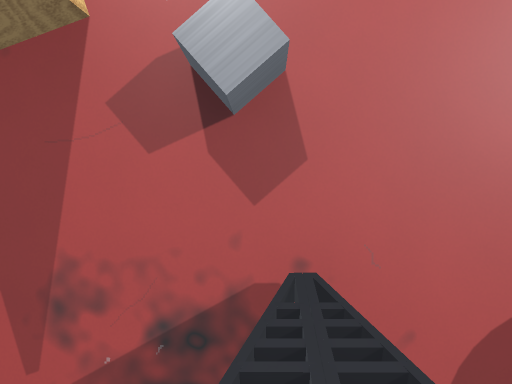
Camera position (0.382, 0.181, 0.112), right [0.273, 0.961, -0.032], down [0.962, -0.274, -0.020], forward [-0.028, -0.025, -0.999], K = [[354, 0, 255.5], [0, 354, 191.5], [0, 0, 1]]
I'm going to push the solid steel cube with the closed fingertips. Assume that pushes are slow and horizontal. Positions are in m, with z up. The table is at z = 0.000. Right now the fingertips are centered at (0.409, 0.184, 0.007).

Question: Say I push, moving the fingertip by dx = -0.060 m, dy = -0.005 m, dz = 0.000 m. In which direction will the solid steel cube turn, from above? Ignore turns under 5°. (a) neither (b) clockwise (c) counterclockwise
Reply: b
